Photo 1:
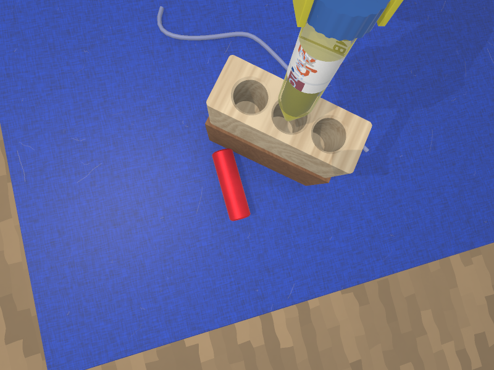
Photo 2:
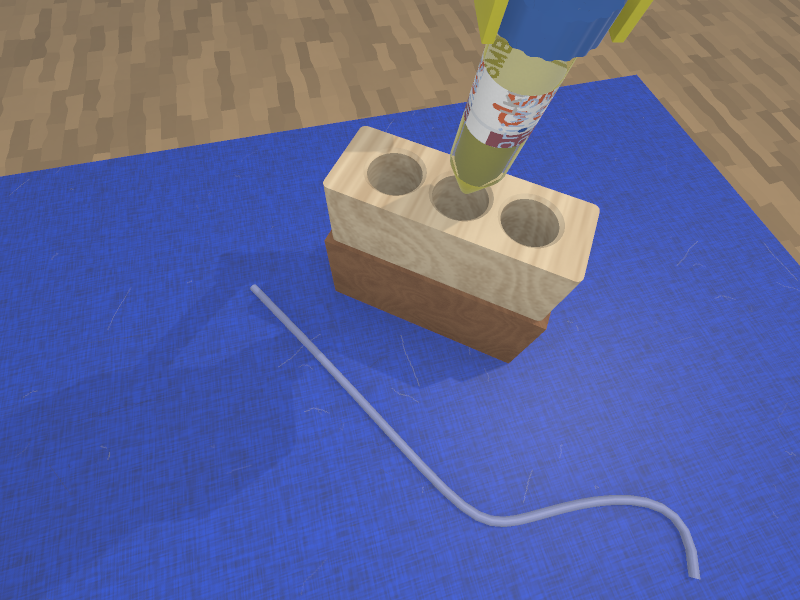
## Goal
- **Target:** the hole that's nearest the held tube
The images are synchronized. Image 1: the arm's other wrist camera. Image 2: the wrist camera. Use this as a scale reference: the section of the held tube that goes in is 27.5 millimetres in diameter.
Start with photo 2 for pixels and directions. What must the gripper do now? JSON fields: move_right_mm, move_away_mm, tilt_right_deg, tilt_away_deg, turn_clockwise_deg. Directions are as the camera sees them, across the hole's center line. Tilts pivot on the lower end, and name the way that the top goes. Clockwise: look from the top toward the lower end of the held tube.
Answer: {"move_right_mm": -1.7, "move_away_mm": -3.6, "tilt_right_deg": -4, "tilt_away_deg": 10, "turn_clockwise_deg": 0}

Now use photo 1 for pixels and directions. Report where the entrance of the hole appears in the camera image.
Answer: (291, 115)

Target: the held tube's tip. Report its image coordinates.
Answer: (288, 117)

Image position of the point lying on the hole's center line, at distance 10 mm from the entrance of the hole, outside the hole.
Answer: (294, 110)

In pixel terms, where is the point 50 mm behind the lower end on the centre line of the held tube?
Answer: (307, 78)

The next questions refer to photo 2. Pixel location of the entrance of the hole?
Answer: (461, 194)

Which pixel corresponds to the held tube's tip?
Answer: (466, 188)

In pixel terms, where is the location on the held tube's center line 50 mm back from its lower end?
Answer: (496, 123)

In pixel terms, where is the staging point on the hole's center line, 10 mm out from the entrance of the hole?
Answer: (465, 181)

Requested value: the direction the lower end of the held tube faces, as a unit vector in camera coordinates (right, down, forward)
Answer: [-0.06, 0.28, 0.96]

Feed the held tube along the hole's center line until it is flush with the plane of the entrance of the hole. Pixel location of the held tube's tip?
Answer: (465, 190)

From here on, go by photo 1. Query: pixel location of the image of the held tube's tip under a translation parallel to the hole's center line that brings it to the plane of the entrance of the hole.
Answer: (287, 118)

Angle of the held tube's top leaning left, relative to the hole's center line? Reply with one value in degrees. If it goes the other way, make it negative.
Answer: +1
